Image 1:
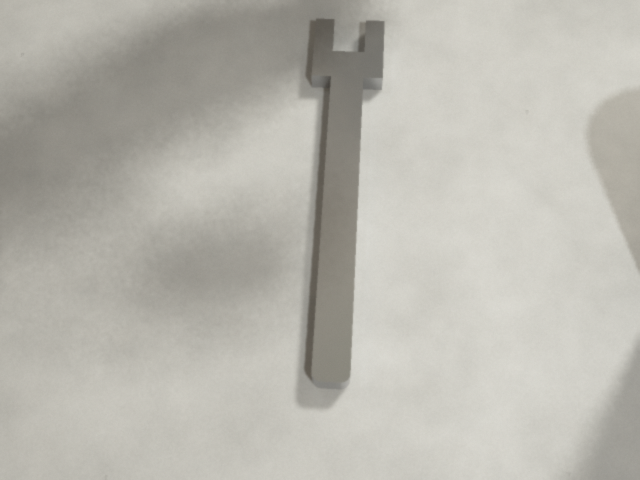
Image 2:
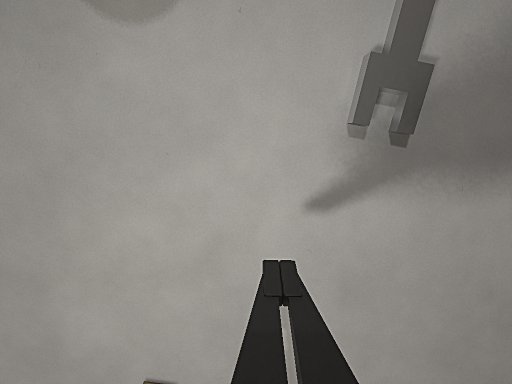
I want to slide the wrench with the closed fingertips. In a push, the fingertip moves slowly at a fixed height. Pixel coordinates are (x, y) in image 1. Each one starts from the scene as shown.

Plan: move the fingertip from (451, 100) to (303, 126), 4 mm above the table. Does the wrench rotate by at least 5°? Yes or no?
Yes

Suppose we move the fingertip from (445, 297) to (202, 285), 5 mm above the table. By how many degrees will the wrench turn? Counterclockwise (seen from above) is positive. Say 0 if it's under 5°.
-35

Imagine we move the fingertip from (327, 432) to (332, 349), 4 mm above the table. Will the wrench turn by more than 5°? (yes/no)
no

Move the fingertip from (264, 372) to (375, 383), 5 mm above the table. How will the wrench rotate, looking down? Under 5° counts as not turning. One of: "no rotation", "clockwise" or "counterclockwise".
counterclockwise

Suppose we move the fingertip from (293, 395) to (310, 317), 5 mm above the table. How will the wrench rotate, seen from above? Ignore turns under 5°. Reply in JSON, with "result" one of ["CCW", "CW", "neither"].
{"result": "neither"}
